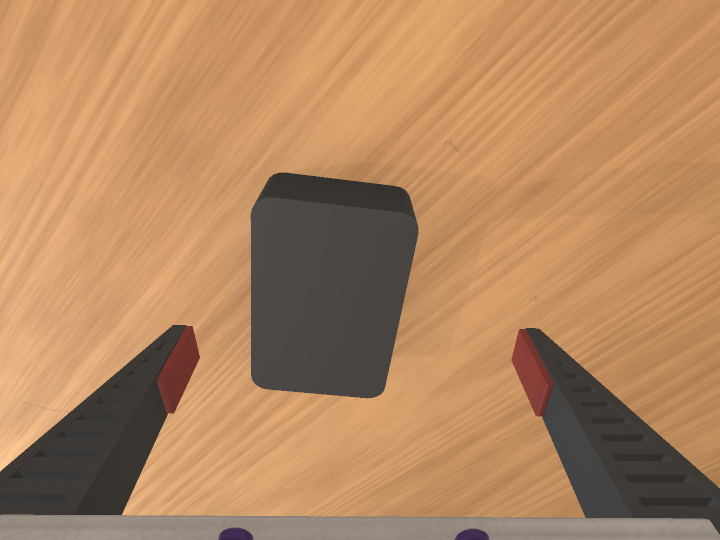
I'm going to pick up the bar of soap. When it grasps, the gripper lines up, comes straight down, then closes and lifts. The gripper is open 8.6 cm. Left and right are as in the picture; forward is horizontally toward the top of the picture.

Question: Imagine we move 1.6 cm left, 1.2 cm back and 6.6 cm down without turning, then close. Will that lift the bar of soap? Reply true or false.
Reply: true
